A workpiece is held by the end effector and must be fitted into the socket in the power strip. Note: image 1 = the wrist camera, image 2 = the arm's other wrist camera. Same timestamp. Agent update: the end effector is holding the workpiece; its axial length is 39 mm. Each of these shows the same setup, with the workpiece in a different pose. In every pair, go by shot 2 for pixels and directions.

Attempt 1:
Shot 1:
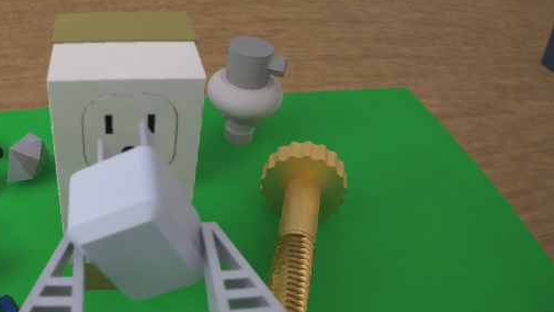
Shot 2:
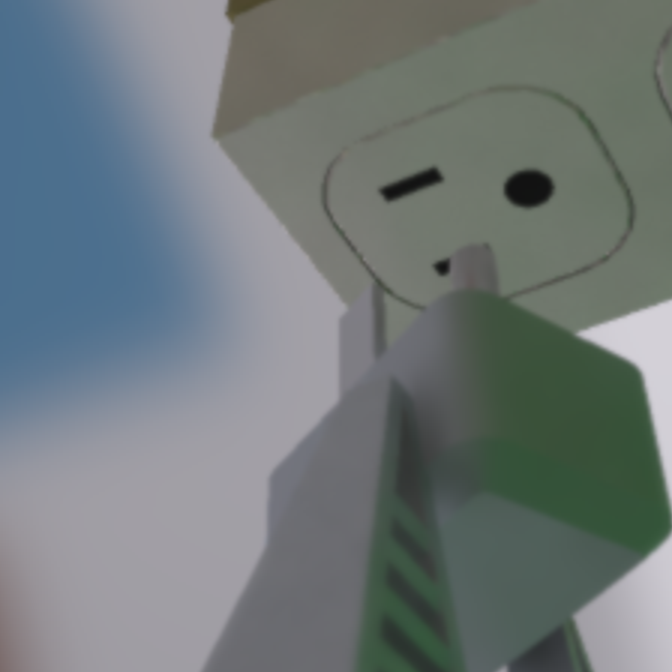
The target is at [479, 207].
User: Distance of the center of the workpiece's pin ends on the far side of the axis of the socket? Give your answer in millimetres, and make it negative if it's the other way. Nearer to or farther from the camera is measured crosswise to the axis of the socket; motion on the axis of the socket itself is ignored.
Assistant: 1.5
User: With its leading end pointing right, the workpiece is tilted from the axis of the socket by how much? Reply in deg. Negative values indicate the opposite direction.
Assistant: -3
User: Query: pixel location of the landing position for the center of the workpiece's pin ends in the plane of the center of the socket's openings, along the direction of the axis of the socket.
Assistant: [439, 218]

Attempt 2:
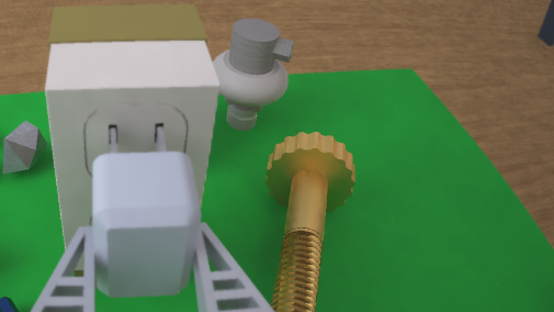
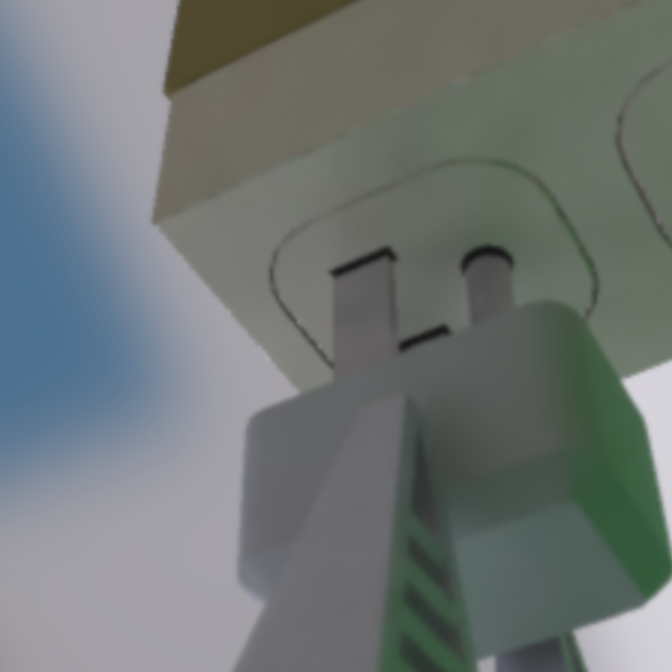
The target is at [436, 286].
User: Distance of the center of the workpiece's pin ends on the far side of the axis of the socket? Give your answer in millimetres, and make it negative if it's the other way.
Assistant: 0.0
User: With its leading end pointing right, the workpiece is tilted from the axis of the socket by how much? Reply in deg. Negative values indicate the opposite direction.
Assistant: 0
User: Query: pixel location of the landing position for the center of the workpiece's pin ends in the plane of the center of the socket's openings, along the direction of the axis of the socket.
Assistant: [436, 286]

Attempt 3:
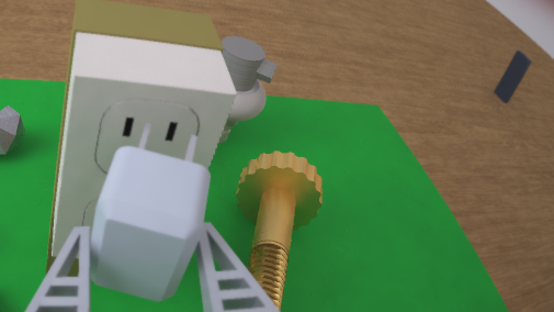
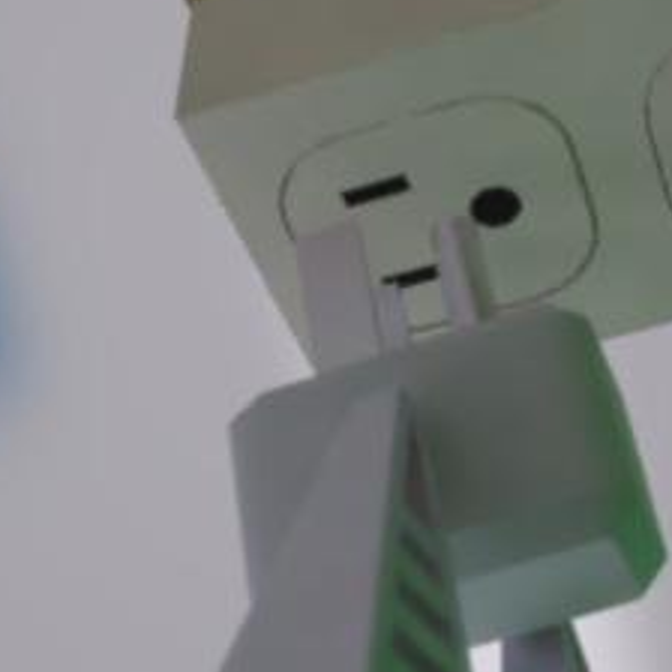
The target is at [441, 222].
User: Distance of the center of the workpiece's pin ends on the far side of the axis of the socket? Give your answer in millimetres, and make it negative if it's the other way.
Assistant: -3.2
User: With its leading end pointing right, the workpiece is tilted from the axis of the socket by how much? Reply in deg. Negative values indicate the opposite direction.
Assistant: -7
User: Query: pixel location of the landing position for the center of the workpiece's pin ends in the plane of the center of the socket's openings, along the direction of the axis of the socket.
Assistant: [394, 202]

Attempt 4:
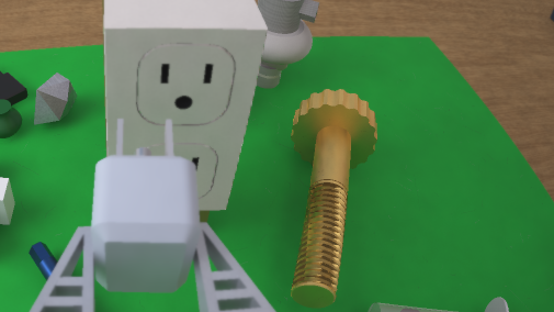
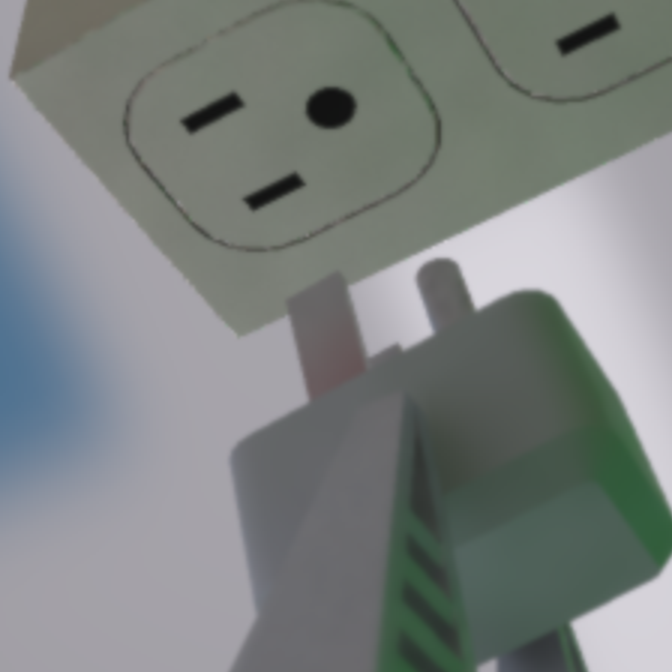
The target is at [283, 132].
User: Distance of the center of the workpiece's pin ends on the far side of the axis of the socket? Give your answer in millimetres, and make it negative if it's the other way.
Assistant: 10.3
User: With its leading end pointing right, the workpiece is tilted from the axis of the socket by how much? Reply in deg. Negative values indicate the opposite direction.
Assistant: -6
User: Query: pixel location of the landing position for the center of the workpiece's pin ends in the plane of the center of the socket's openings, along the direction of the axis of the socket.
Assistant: [372, 197]
